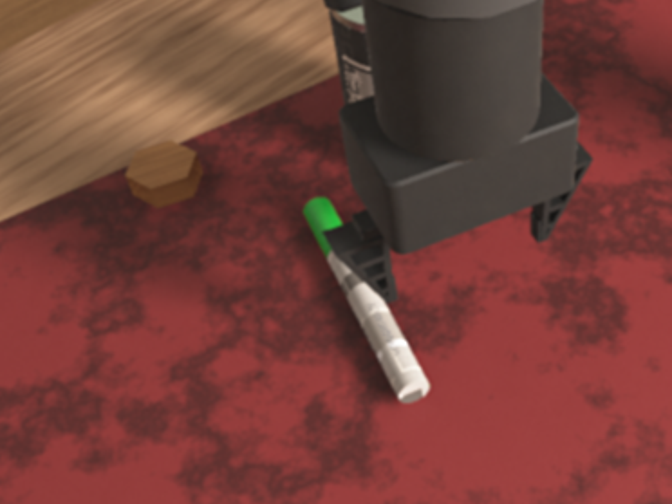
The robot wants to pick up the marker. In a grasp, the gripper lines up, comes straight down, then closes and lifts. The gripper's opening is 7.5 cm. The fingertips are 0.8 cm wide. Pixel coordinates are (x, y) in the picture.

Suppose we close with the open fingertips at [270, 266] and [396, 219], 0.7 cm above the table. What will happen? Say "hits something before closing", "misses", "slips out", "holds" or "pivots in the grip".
holds
